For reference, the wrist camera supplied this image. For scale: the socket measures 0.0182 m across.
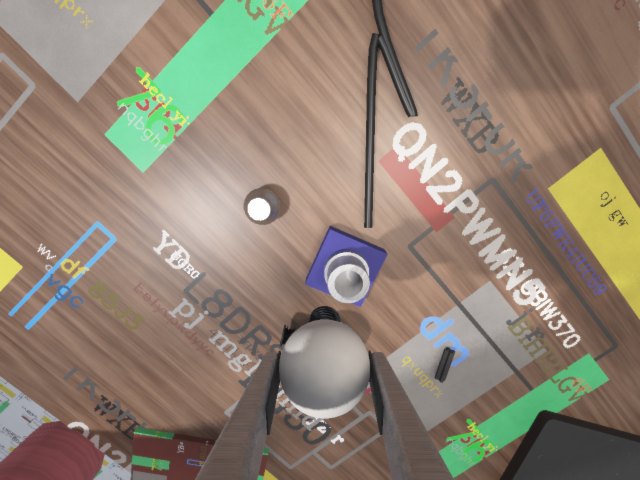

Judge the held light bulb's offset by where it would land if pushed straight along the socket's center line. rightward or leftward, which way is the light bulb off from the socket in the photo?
leftward
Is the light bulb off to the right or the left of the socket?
It's off to the left.
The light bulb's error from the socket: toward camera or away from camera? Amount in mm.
Away from camera, 5.2 mm.
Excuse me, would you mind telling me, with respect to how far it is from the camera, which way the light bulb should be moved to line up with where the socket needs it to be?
Nearer the camera
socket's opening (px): [348, 284]
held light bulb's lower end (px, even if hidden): [324, 319]
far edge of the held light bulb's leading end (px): [325, 332]
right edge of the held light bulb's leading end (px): [338, 318]
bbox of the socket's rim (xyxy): [334, 270, 363, 297]
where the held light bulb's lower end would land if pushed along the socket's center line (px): [324, 293]
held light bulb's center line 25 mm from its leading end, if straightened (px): [324, 346]
